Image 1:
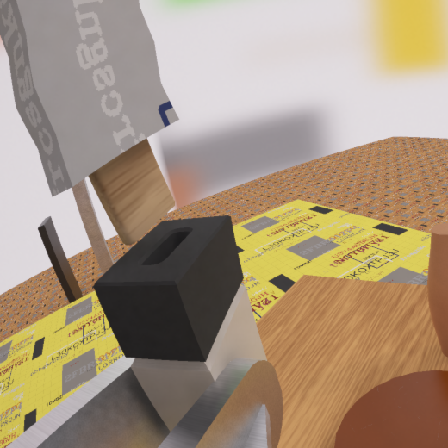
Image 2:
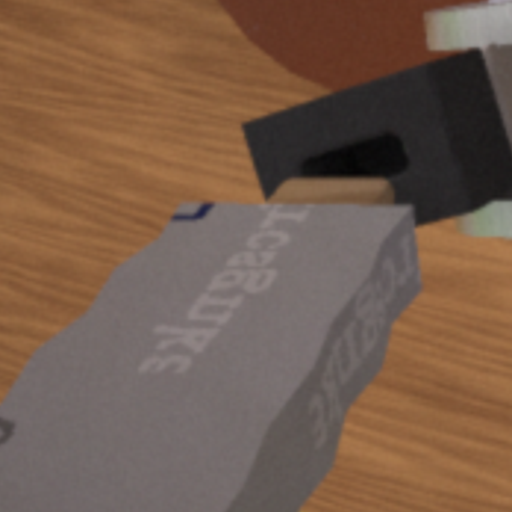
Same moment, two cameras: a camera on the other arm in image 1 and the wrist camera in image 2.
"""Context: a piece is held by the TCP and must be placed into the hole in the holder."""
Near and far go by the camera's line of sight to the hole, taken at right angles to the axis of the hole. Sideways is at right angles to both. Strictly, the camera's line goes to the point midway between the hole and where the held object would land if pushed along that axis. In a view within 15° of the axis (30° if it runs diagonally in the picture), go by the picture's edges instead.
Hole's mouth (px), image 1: [166, 244]
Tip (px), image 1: [151, 223]
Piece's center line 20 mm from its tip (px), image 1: [99, 107]
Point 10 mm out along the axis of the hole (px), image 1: [152, 184]
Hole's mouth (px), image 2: [350, 167]
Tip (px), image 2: [339, 193]
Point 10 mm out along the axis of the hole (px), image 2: [300, 188]
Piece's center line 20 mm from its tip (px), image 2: [270, 283]
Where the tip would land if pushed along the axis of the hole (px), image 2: [357, 185]
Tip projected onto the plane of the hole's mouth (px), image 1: [156, 245]
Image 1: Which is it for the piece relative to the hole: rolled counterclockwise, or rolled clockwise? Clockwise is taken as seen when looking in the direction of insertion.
Clockwise
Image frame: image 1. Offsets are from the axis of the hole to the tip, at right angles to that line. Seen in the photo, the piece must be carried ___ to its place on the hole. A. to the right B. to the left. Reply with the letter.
A
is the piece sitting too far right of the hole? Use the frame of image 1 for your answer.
no
